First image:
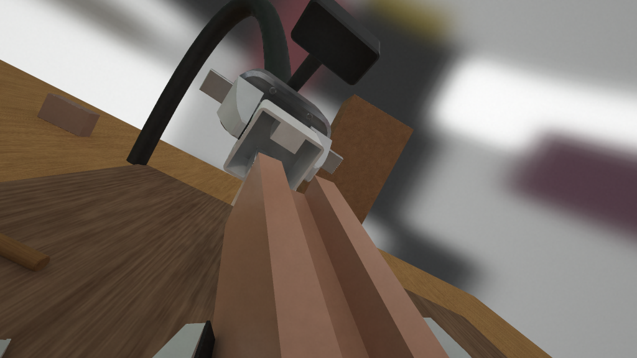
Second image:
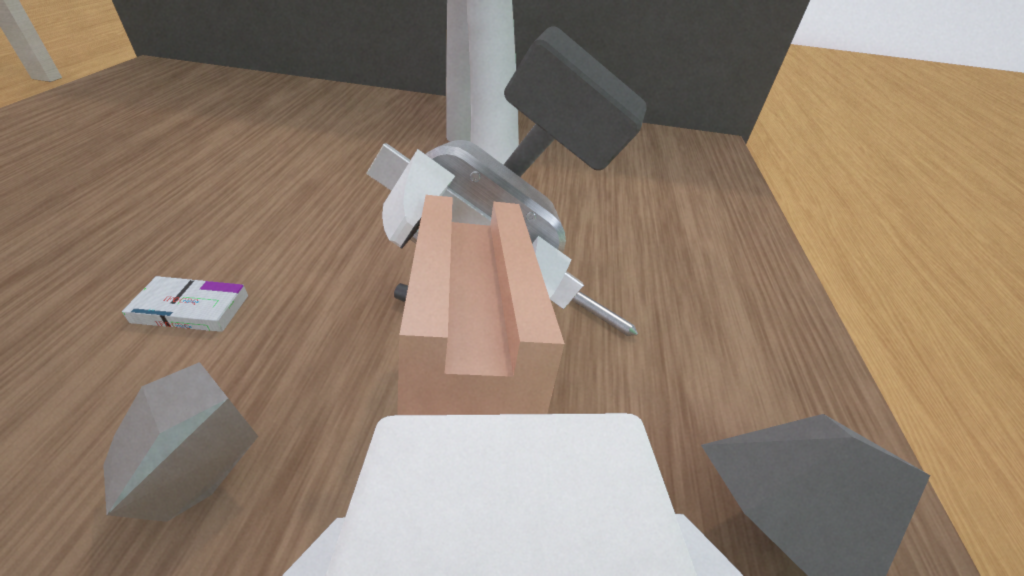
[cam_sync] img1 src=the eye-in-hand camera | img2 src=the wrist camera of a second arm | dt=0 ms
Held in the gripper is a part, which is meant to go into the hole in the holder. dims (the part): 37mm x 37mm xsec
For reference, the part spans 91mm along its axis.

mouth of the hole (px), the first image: [274, 158]
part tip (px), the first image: [280, 203]
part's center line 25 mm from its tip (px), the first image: [287, 234]
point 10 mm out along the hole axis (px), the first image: [273, 164]
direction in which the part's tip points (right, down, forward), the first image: [-0.22, -0.40, 0.89]
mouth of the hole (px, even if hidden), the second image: [510, 503]
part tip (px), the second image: [475, 400]
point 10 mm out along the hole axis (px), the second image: [510, 457]
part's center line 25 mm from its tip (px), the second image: [473, 338]
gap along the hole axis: 33.1 mm
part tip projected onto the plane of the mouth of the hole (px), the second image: [464, 528]
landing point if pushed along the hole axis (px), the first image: [280, 175]
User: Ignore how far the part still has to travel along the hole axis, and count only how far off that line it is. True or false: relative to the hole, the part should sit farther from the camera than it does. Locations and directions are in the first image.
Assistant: False
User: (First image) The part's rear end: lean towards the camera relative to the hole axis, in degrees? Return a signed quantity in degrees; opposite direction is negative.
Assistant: -1
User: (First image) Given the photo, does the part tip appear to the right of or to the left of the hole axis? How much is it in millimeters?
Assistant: 3.4 mm right
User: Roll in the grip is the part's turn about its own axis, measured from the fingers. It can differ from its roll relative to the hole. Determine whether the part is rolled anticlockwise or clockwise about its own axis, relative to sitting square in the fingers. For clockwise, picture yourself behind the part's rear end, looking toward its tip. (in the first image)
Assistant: clockwise
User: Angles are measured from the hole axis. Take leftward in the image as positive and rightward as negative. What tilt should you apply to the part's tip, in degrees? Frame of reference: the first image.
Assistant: -6°
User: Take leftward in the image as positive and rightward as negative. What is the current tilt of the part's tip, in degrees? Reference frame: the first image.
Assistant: 6°
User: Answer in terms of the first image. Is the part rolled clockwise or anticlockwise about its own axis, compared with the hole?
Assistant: anticlockwise
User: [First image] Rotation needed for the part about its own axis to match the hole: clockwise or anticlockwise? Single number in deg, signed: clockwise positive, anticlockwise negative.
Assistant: 8
